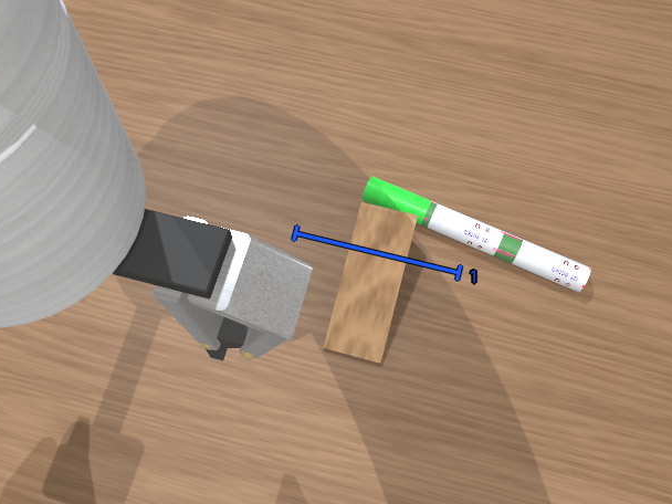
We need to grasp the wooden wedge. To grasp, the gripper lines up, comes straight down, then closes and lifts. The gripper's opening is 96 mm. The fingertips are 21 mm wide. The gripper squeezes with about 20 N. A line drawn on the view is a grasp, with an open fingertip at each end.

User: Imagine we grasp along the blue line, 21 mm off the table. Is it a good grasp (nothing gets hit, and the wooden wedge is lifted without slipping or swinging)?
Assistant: Yes.
